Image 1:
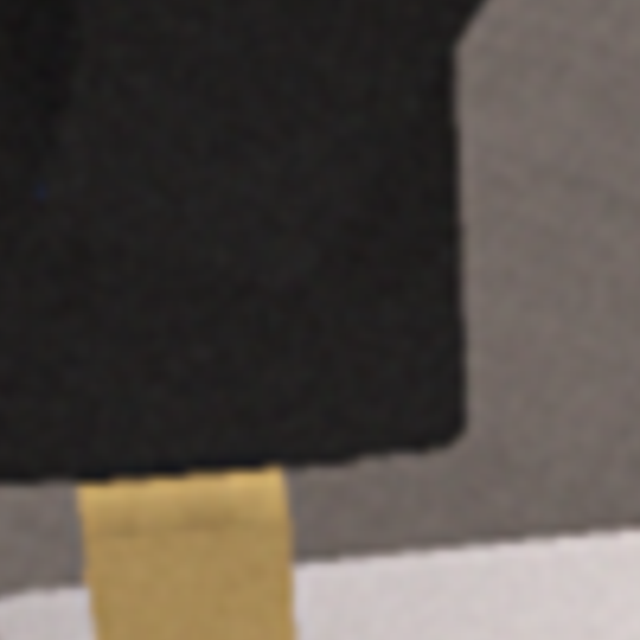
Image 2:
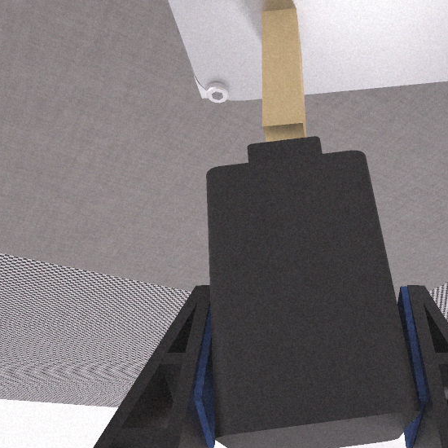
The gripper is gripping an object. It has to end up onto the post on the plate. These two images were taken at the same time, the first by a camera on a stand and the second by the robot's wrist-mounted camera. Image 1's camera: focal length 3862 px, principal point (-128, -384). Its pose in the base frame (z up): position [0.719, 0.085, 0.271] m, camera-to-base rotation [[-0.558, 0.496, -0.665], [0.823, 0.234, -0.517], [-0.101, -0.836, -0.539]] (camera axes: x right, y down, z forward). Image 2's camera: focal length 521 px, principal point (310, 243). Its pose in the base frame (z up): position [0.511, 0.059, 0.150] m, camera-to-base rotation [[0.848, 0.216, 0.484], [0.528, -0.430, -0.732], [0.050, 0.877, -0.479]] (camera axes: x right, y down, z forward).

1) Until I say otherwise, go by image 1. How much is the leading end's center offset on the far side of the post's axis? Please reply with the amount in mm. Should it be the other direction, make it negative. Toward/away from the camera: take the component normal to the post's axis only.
0.0

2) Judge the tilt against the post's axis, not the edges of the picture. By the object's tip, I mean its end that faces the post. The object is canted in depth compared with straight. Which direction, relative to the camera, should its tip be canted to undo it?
Toward the camera

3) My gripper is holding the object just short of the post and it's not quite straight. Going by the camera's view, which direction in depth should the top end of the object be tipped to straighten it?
Away from the camera

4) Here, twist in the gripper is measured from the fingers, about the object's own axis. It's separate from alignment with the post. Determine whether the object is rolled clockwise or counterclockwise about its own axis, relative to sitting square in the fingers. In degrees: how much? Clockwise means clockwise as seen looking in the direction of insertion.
Counterclockwise, 2.1 degrees
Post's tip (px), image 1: (180, 484)
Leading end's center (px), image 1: (208, 395)
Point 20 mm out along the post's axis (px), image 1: (163, 268)
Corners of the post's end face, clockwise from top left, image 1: (74, 449), (273, 428), (289, 520), (85, 541)
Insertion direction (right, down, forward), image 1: [0.10, 0.84, 0.54]
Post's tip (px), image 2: (286, 145)
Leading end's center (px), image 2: (286, 168)
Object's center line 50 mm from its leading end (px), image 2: (316, 406)
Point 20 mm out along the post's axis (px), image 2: (289, 221)
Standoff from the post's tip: 8.3 mm
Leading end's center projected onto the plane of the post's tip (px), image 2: (285, 138)
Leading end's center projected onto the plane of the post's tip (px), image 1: (214, 482)
